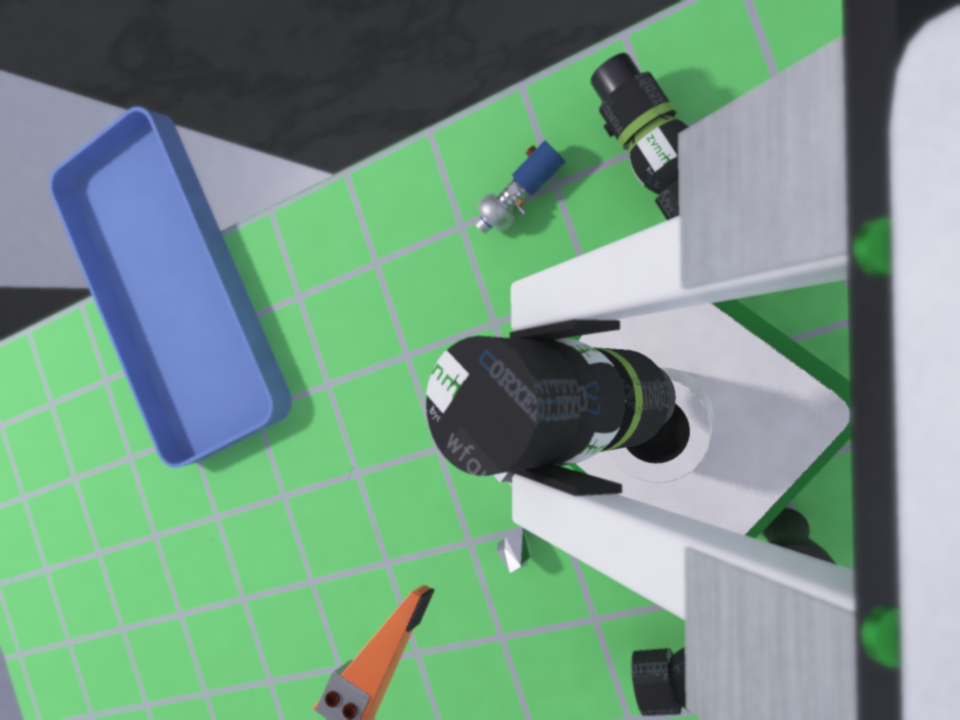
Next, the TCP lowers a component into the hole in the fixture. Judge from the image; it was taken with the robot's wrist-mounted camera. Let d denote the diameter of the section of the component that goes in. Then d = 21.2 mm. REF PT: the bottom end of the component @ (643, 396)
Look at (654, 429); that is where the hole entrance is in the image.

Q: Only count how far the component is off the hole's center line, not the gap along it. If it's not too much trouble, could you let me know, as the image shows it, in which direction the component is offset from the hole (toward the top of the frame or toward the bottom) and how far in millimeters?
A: Toward the top of the frame, 13.8 mm
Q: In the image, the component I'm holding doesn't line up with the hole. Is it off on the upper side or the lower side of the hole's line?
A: upper
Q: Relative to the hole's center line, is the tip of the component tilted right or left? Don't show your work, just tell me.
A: Right
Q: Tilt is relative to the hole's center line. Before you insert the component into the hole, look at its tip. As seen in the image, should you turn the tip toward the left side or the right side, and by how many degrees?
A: The left side, 18 degrees
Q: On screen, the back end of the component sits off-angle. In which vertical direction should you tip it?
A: Down
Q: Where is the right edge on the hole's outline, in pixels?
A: (690, 432)
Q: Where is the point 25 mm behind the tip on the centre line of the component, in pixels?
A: (605, 398)
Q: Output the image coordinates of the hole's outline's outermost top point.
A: (654, 395)
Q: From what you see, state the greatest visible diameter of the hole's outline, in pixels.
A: 71
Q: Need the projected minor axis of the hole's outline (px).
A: 67
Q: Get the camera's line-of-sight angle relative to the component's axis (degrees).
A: 25
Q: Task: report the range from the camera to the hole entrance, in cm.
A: 23.9 cm
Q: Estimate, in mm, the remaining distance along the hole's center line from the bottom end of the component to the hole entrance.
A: Can't tell exactly when looking along the axis: roughly 0 to 25 mm. A side view would settle it.
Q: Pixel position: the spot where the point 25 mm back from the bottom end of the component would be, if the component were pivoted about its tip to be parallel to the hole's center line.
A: (633, 409)
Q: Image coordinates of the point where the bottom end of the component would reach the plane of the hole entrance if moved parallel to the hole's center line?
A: (650, 389)
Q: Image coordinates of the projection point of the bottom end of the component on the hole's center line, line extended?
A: (647, 441)
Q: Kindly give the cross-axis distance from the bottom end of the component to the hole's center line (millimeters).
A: 13.8
